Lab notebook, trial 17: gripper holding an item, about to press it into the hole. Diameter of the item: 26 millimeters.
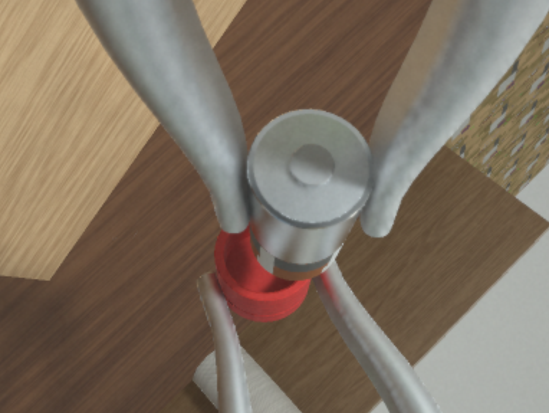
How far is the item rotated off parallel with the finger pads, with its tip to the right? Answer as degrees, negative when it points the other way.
-4
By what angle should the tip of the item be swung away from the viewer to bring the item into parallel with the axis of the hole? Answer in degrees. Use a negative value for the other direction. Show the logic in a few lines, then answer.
Tip at (295, 236)
50 mm back along its center line: (311, 167)
If it were straight, that would be at (313, 131)
The difference has a component of 33.6 px toward the viewer
At about 4.14 px/mm, that's 33.6 / 4.14 = 8.1 mm
Its back end leans asin(8.1 / 50) = 9° that way, so its tip points away from the viewer
So: -9
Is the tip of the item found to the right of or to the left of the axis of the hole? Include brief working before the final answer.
Tip at (295, 236), hole at (265, 252)
Gap along the axis ≈ 21.2 mm
Pushed straight in, it lands at (290, 265)
Its miss has a component of 26.2 px to the right
Scale that way ≈ 3.11 px/mm
Offset = 26.2 / 3.11 = 8.4 mm
So: right
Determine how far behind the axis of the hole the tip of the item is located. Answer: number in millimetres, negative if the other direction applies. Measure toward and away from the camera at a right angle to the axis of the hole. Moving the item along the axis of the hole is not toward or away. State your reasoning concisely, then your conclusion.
Tip at (295, 236), hole at (265, 252)
Gap along the axis ≈ 21.2 mm
Pushed straight in, it lands at (290, 265)
Its miss has a component of 9.8 px toward the viewer
Scale that way ≈ 2.86 px/mm
Offset = 9.8 / 2.86 = 3.4 mm
So: -3.4
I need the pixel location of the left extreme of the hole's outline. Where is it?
(223, 247)
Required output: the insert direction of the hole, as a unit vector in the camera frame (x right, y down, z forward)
[-0.09, 0.36, 0.93]
